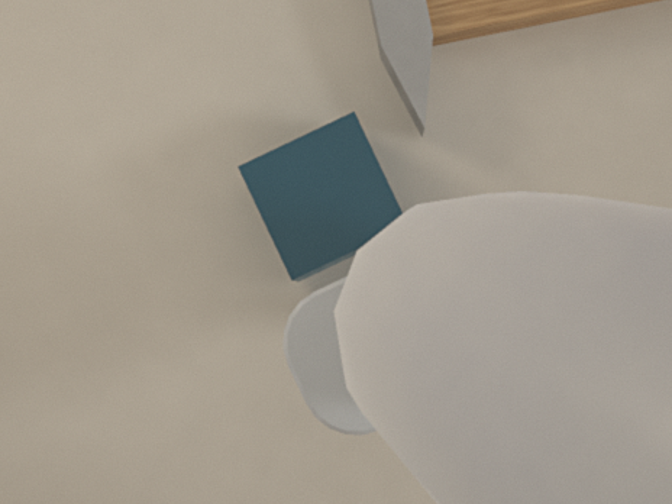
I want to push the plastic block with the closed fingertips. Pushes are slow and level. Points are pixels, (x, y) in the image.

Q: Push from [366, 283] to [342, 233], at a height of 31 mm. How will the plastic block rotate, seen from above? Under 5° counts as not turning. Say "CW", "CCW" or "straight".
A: straight
